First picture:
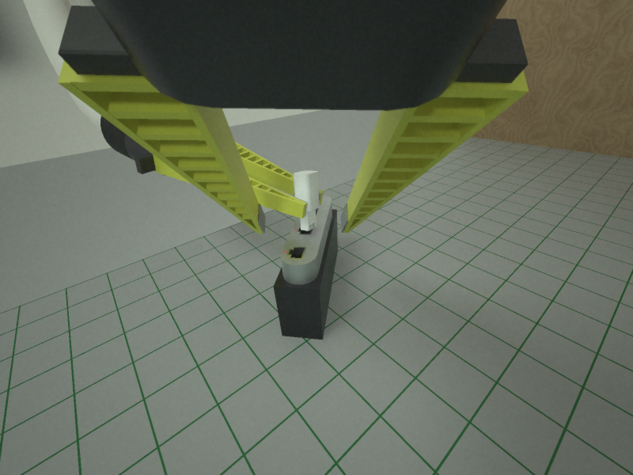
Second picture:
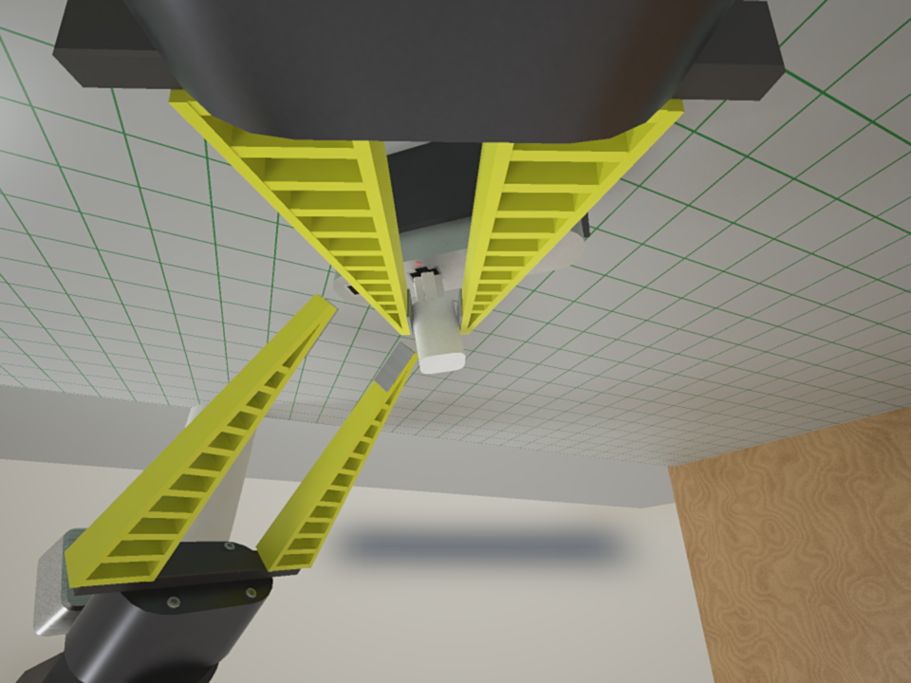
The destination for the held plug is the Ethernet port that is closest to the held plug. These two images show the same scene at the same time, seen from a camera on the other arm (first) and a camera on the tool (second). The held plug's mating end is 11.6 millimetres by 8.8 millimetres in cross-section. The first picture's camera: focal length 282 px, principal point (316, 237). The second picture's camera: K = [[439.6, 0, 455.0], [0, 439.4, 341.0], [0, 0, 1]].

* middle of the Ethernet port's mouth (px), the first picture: (306, 229)
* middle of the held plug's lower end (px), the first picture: (308, 228)
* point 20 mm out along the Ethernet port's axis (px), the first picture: (304, 205)
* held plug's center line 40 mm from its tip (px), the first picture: (305, 174)
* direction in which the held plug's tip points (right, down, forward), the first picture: [0.04, 0.94, 0.35]
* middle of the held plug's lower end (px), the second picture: (427, 280)
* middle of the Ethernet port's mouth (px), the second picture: (425, 275)
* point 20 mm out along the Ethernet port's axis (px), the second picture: (423, 315)
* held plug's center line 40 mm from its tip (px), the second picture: (442, 360)
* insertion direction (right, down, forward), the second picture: [0.01, -0.88, 0.47]
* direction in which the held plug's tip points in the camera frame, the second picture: [-0.17, -0.83, 0.53]
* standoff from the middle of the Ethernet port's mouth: 1.4 mm
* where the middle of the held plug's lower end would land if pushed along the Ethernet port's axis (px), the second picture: (427, 278)
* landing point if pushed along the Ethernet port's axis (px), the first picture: (308, 229)
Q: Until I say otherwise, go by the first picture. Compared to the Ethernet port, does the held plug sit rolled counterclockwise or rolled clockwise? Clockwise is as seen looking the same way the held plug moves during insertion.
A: clockwise
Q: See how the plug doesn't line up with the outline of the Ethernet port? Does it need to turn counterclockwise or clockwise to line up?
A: counterclockwise
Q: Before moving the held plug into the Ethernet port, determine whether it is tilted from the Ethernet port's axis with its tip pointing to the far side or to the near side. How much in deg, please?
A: near side, 11.2°
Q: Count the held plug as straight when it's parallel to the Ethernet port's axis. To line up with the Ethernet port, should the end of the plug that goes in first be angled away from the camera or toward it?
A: away
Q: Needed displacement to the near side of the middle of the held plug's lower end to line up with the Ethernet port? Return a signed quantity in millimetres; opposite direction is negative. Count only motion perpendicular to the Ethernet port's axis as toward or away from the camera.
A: -0.3
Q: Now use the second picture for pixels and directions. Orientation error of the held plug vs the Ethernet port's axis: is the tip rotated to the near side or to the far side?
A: far side
